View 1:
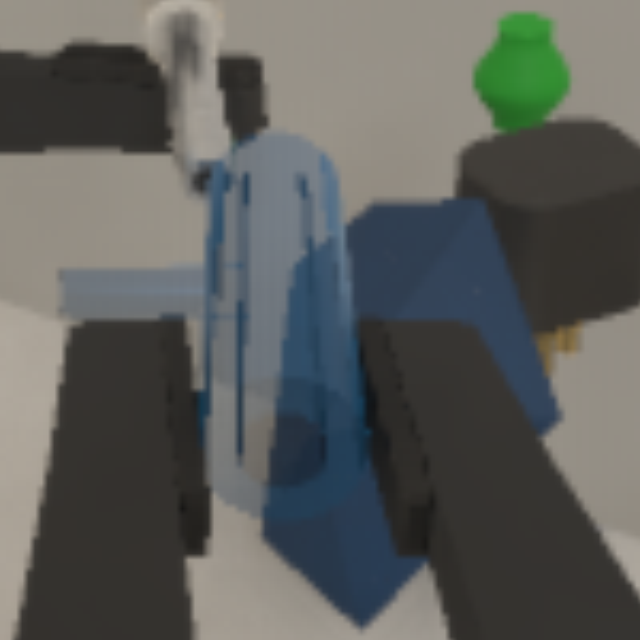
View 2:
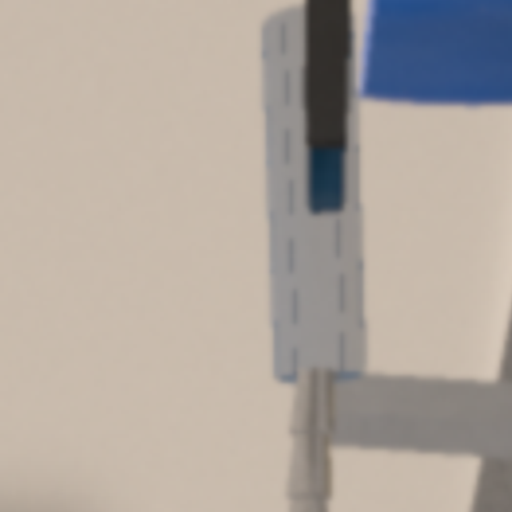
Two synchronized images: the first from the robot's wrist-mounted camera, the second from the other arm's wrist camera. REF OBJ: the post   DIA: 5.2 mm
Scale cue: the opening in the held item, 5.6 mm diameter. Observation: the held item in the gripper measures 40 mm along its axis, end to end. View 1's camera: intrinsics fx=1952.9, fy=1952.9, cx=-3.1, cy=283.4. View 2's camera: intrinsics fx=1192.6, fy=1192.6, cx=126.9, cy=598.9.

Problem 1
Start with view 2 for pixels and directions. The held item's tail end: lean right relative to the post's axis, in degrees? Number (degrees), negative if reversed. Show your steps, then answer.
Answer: Leading end at (320, 377)
20 mm back along its center line: (314, 203)
If it were straight, that would be at (328, 208)
The difference has a component of 15.1 px left
At about 8.7 px/mm, that's 15.1 / 8.7 = 1.7 mm
Its tail end leans asin(1.7 / 20) = 5° that way, so its leading end points right
Final answer: -5
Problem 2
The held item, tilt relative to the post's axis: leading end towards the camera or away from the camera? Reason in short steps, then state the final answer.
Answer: Leading end at (320, 377)
20 mm back along its center line: (314, 203)
If it were straight, that would be at (328, 208)
The difference has a component of 6.5 px towards the camera
At about 3.35 px/mm, that's 6.5 / 3.35 = 1.9 mm
Its tail end leans asin(1.9 / 20) = 5° that way, so its leading end points away from the camera
Final answer: away
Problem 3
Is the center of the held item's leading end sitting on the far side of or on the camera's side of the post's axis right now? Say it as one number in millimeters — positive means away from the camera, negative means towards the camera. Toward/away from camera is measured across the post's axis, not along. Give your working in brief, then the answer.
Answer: View 2: leading end at (320, 377), post at (315, 372)
View 1: leading end at (273, 191), post at (208, 181)
Let g be the gap along the axis, d the offset away from view 2's camera, and s the offset to the right in view 2
s ≈ 0.5 mm
In view 2 it looks -0.5 mm out along the axis: 0.97 g - 0.25 d = -0.5
In view 1 it looks 5.1 mm across the axis (right is positive): 0.99 d - 0.17 s = 5.1
Solving: g = 0.8 mm, d = 5.2 mm
Final answer: 5.2
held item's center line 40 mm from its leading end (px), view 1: (282, 446)
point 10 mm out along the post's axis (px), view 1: (218, 243)
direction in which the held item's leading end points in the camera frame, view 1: [0.11, -0.44, 0.89]
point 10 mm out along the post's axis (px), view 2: (320, 285)
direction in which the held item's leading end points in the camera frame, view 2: [0.04, 1.00, 0.03]
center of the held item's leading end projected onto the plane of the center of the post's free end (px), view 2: (319, 384)
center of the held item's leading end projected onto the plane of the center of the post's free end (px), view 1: (272, 186)
